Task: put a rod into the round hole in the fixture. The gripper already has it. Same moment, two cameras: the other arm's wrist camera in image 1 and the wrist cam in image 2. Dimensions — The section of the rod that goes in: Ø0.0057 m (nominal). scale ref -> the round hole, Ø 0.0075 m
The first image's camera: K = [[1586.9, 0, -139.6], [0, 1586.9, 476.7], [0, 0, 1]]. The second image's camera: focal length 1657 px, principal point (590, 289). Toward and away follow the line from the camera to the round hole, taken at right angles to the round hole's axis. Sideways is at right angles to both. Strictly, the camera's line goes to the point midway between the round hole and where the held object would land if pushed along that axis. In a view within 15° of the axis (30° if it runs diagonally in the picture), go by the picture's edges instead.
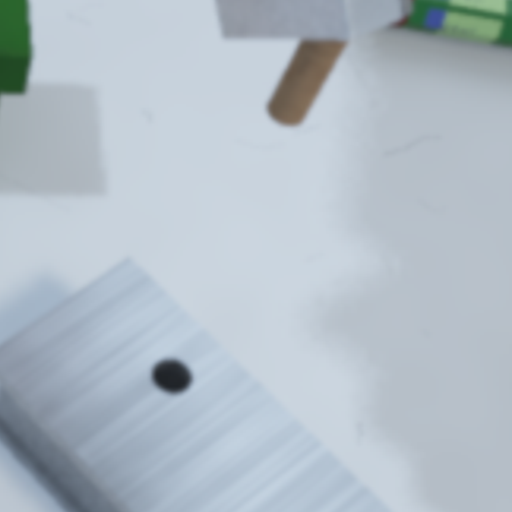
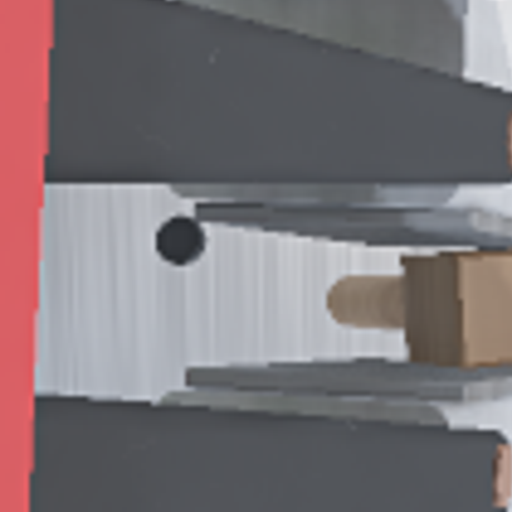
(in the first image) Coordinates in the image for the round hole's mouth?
(171, 376)

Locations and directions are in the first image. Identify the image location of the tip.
(285, 111)

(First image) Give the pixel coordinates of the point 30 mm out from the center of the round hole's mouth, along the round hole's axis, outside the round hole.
(212, 282)

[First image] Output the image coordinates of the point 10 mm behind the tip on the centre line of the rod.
(313, 60)

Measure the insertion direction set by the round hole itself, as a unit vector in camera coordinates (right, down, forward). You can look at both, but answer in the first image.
[-0.05, 0.45, 0.89]

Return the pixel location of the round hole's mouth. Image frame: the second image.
(181, 240)

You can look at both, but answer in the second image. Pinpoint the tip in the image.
(351, 301)

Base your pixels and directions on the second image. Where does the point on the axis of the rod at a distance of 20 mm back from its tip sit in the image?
(426, 304)

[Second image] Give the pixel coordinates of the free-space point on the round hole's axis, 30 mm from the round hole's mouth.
(243, 265)

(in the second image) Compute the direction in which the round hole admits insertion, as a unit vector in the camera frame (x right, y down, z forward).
[-0.48, -0.13, 0.87]

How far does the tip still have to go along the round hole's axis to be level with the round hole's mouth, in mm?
71.0 mm

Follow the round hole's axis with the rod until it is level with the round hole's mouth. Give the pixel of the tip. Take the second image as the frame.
(177, 233)

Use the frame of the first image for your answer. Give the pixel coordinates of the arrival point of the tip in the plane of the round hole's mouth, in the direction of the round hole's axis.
(174, 371)

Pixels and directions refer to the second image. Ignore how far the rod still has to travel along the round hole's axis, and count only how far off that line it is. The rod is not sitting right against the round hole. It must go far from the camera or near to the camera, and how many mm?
Far from the camera, by 0.9 mm.

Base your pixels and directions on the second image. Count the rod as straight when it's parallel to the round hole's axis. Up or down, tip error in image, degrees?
Down 7°

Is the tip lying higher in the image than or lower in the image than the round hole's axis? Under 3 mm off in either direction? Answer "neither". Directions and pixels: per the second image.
neither

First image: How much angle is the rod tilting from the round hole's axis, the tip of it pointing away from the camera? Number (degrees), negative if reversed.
-6

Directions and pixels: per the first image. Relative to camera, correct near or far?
Near
